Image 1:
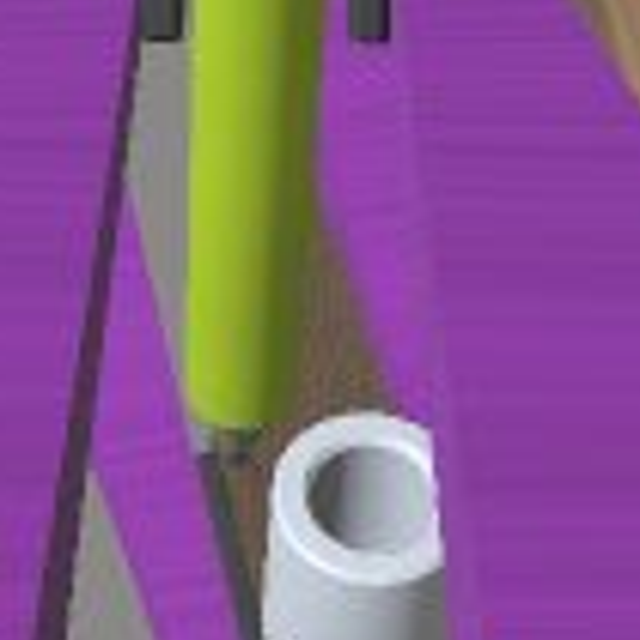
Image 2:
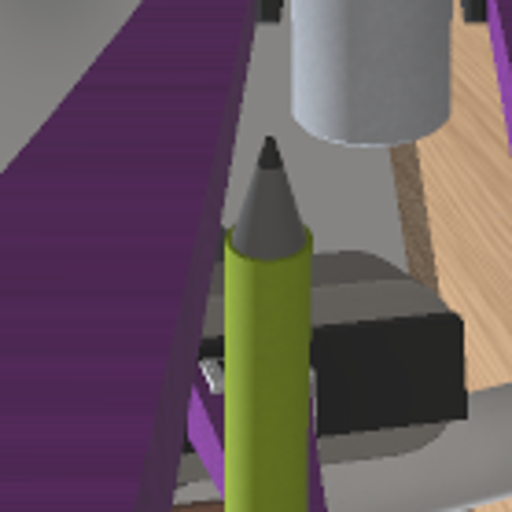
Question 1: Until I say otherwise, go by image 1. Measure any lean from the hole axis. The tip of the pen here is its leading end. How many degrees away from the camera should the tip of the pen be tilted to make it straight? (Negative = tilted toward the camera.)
-4.1°

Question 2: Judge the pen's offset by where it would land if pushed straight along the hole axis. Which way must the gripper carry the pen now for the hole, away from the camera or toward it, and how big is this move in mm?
Toward the camera, 1.0 mm.

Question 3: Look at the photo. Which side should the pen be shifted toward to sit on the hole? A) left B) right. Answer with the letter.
B

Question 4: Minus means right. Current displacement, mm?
9.8 mm
